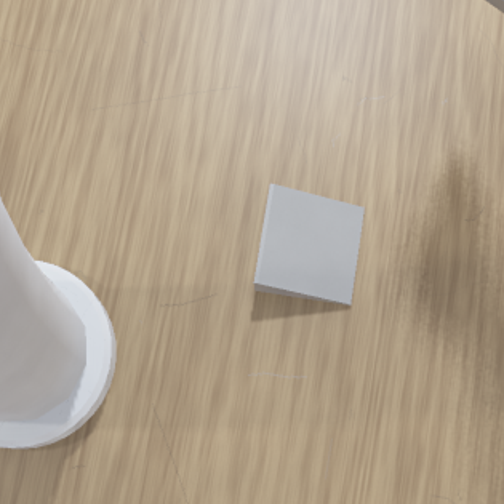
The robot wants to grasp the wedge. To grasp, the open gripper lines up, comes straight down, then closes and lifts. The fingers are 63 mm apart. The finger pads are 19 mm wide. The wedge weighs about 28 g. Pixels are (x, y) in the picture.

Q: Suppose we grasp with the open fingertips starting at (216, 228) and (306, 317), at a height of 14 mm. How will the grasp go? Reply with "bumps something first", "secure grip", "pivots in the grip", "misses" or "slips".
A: slips
